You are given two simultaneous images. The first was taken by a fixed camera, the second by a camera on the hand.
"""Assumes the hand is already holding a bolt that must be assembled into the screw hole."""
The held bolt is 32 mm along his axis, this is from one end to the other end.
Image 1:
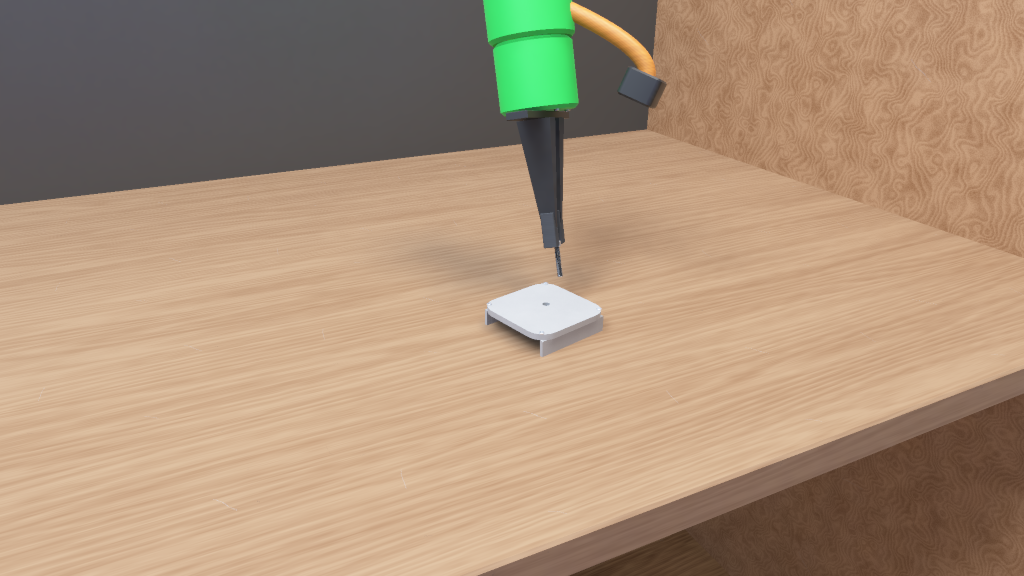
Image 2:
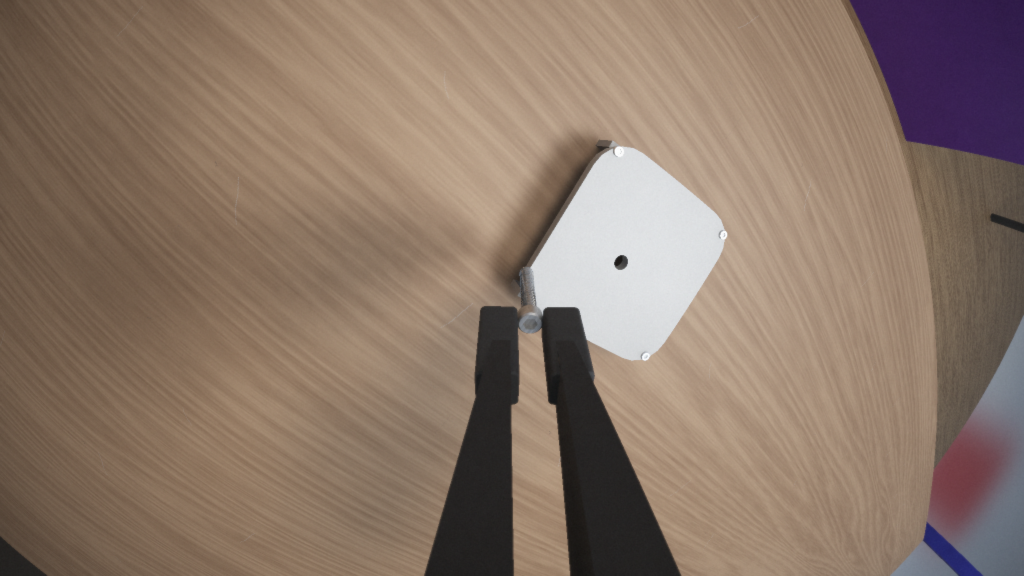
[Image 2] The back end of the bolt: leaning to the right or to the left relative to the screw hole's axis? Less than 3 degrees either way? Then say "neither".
left
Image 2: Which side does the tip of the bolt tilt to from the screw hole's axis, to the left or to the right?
right
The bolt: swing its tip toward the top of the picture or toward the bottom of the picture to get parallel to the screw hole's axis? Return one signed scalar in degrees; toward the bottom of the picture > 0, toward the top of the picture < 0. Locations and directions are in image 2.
11
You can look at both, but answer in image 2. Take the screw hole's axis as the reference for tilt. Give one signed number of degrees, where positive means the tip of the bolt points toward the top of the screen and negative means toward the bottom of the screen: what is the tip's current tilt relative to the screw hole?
11
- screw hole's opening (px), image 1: (546, 304)
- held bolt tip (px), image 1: (560, 276)
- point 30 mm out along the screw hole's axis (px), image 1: (547, 271)
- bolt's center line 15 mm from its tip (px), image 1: (558, 259)
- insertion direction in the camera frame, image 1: [-0.01, 0.91, 0.42]
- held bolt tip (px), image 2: (526, 272)
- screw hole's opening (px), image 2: (621, 262)
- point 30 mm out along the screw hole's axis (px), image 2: (658, 287)
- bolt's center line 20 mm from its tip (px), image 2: (528, 302)
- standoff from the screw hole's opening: 0.0081 m
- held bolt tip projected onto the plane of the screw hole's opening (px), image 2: (521, 265)
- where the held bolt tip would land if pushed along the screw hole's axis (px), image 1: (559, 284)
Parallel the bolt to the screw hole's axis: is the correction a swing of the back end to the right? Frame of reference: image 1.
yes
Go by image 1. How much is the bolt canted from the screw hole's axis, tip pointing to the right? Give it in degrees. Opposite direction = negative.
8
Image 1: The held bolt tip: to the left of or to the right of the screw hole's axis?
right
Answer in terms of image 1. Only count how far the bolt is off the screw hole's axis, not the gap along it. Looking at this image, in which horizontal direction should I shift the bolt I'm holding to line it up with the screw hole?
To the left.
